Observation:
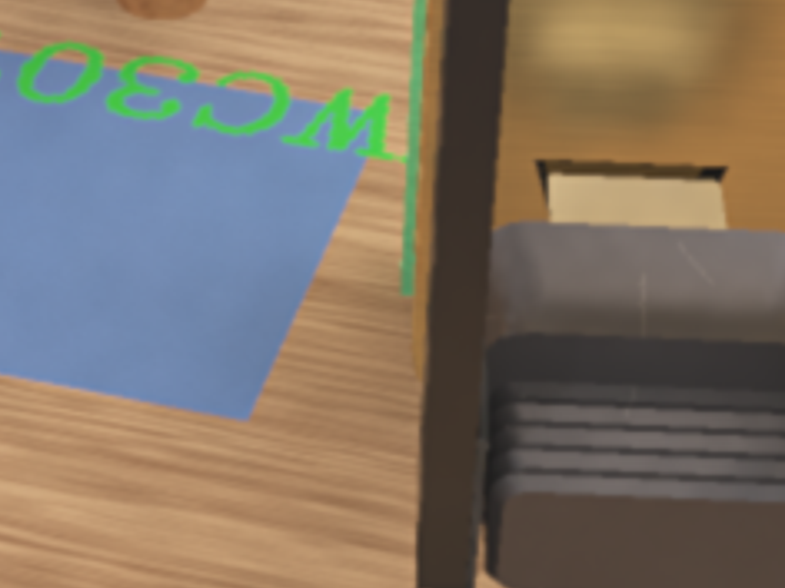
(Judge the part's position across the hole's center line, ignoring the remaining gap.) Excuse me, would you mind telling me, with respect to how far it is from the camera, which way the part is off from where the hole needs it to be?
Too near the camera
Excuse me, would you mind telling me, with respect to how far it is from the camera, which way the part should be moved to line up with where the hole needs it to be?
Farther from the camera
